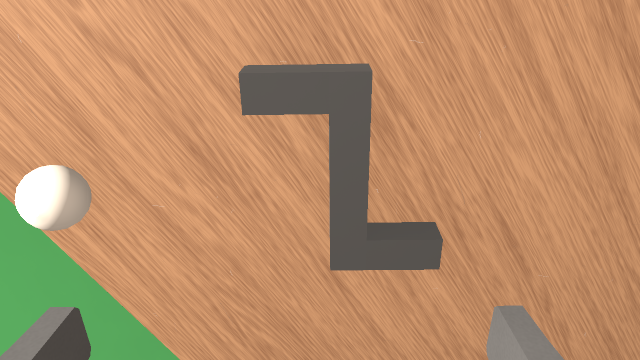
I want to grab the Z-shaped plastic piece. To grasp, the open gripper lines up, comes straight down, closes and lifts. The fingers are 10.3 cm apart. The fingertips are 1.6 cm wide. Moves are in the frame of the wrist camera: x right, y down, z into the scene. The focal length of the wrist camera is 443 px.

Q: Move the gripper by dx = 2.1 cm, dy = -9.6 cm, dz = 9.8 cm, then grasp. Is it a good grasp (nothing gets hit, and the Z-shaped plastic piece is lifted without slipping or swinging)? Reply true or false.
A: false

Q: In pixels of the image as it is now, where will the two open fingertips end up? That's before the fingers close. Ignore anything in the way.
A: (237, 58) and (453, 56)
